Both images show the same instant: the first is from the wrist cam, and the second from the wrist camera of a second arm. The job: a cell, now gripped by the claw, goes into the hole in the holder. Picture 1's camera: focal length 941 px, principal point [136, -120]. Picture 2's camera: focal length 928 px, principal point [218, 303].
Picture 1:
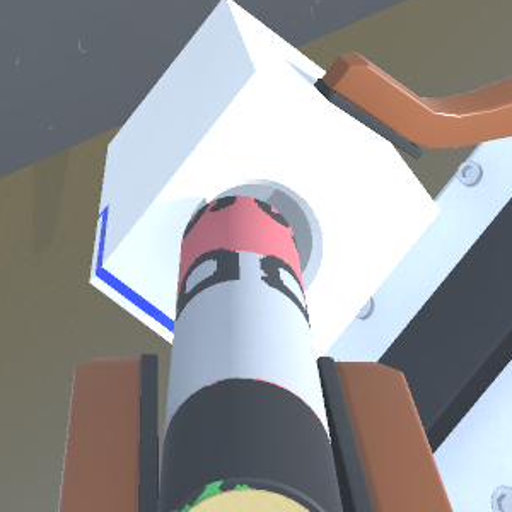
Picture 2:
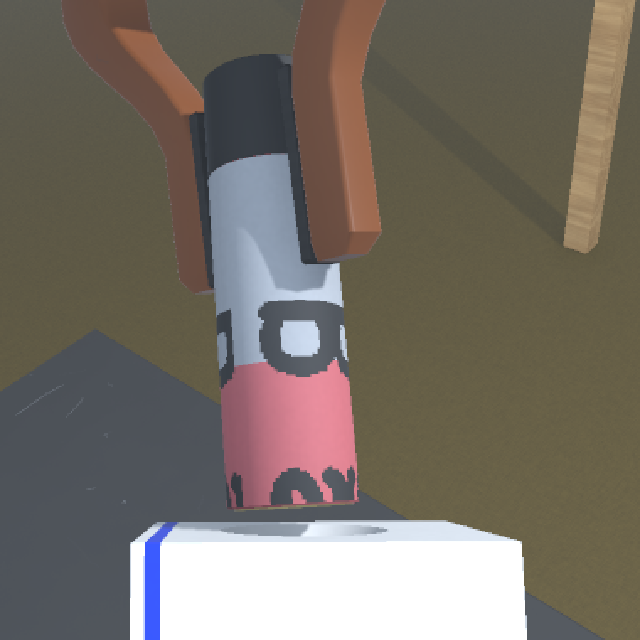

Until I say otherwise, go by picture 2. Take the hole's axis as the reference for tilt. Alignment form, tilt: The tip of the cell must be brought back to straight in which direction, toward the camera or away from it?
The tip must be brought back 3° away from the camera.
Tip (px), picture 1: [238, 250]
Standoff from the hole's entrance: 2.2 mm
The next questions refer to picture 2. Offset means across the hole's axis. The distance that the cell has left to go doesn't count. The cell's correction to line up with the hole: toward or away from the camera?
Toward
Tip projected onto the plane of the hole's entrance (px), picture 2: [293, 528]
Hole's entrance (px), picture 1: [253, 246]
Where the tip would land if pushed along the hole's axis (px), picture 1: [237, 242]
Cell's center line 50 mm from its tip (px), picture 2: [262, 80]
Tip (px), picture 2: [293, 507]
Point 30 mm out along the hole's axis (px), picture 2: [298, 251]
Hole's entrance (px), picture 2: [303, 529]
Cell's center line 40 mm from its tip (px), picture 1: [248, 477]
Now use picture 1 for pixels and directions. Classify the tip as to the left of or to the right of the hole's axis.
Left
